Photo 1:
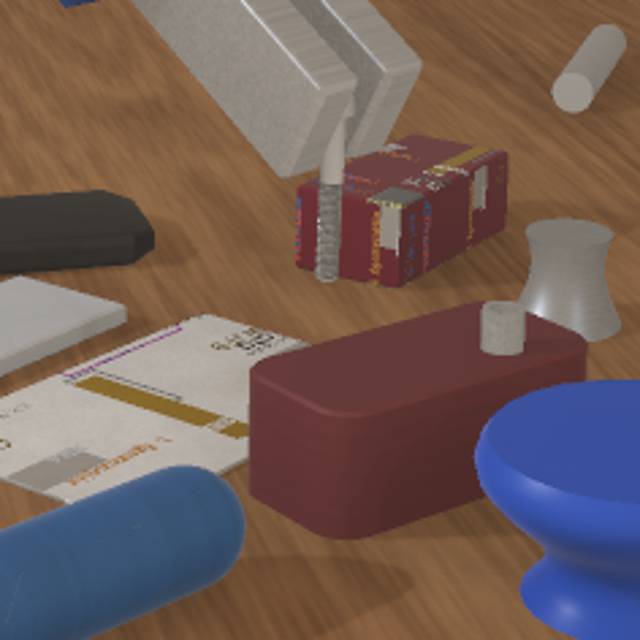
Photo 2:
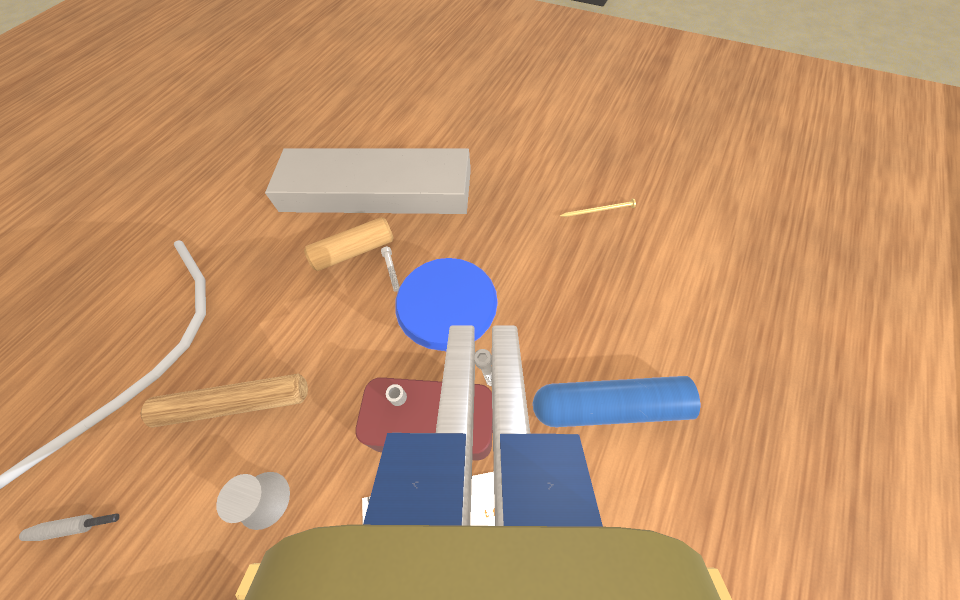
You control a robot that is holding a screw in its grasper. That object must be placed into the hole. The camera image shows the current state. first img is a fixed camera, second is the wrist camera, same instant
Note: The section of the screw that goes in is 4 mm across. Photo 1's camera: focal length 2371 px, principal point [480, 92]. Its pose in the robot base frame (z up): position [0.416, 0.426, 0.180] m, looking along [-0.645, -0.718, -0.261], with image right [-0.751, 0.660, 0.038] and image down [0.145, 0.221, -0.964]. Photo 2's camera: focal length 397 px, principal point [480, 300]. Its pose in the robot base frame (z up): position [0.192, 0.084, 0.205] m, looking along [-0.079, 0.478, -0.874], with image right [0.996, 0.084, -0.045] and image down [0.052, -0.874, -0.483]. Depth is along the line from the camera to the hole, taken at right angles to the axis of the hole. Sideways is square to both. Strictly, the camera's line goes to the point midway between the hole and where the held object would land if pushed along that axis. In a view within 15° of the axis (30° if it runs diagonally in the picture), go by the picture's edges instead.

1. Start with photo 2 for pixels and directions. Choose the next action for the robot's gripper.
Tilt the screw's top 5 deg right, pivoting on its tip. Move the screw 39 mm left and 19 mm to the far side. Then slide it straight in.
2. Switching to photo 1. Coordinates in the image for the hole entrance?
[503, 307]
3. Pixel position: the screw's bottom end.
[326, 277]
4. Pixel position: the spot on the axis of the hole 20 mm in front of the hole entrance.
[508, 202]
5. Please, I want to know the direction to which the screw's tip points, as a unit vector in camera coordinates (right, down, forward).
[-0.06, 0.98, 0.18]
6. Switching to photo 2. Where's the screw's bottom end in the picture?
[491, 381]
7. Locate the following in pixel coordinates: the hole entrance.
[394, 392]
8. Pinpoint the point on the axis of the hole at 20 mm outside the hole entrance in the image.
[382, 379]
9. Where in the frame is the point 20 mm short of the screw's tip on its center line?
[485, 367]
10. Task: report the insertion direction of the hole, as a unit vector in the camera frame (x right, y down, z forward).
[0.04, 0.48, 0.87]
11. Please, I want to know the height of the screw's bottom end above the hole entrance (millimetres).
16
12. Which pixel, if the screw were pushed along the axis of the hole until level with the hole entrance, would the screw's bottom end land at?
[491, 392]
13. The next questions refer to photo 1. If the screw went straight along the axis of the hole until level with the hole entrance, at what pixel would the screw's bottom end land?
[324, 366]
